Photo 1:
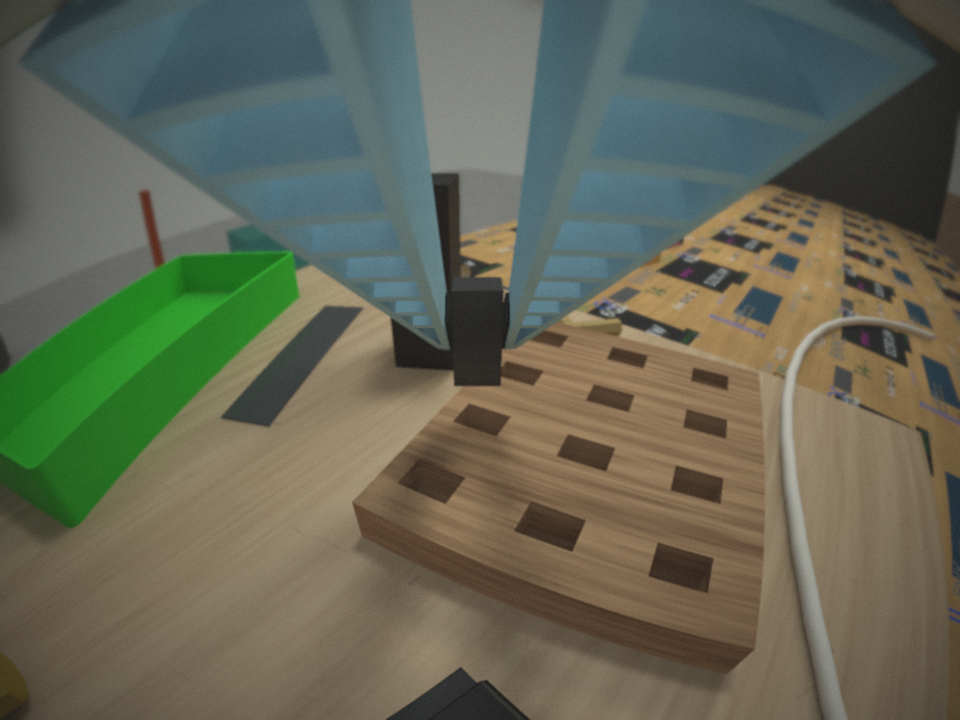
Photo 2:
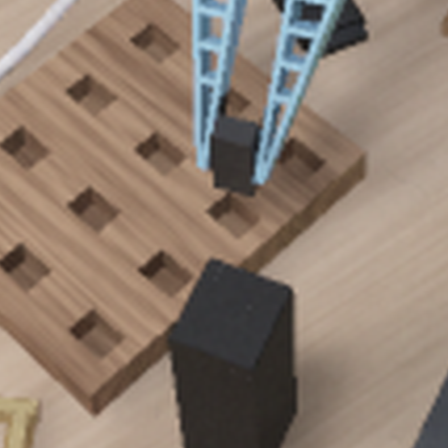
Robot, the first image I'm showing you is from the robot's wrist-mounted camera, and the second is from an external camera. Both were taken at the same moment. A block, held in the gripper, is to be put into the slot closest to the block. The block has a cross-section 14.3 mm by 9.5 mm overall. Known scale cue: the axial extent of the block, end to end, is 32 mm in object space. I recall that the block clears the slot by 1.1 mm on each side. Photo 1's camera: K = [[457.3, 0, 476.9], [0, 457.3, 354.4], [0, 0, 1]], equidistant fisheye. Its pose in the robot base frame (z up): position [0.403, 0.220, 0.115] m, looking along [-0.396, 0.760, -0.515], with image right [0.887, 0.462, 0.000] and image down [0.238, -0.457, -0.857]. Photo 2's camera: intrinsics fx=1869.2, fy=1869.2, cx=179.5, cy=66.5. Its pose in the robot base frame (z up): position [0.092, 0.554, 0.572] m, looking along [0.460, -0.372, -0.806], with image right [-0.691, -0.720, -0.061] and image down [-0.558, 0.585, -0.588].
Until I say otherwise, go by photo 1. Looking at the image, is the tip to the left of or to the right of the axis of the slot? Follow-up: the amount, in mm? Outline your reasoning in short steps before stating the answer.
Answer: Tip at [477, 378], slot at [482, 419]
Gap along the axis ≈ 18.5 mm
Pushed straight in, it lands at [477, 423]
Its miss has a component of 4.6 px to the left
Scale that way ≈ 2.96 px/mm
Offset = 4.6 / 2.96 = 1.6 mm
Final answer: left, 1.6 mm
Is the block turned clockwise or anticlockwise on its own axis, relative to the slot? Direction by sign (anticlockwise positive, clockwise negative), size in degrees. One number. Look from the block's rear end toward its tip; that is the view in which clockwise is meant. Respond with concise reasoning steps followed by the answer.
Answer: Across its tip, its midline runs from [456, 378] to [498, 378]
Matched to the slot, that would run from [458, 372] to [496, 383]
So it's rolled about 28° anticlockwise
Final answer: 28
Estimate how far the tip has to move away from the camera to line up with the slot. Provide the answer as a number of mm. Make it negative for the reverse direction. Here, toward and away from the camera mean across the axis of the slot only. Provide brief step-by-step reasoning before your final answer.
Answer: Photo 1: tip at [477, 378], slot at [482, 419]
Photo 2: tip at [238, 182], slot at [233, 215]
Let g be the gap along the axis, d the offset away from photo 1's camera, and s the offset to the right in photo 1
s ≈ -1.6 mm
In photo 1 it looks 12.8 mm out along the axis: 0.78 g + 0.63 d = 12.8
In photo 2 it looks 11.1 mm out along the axis: 0.52 g - 0.79 d + 0.31 s = 11.1
Solving: g = 18.5 mm, d = -2.5 mm
Final answer: 2.5
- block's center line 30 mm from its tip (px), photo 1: [477, 289]
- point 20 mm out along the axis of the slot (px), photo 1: [482, 370]
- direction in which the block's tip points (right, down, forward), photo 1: [0.00, 0.86, 0.52]
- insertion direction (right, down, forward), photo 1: [0.00, 0.86, 0.52]
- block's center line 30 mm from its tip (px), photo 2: [234, 132]
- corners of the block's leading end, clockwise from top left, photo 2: [223, 167], [260, 176], [253, 197], [215, 187]
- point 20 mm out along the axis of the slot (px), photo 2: [231, 184]
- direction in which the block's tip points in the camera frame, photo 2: [0.06, 0.59, 0.81]
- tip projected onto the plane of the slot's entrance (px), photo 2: [240, 210]
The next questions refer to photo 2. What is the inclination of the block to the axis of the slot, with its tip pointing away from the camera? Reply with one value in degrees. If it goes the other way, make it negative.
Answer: 0
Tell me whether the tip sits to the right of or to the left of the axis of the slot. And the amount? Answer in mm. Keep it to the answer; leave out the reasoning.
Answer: right, 2.3 mm
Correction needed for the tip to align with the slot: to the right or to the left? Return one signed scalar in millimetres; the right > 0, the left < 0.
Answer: -2.3
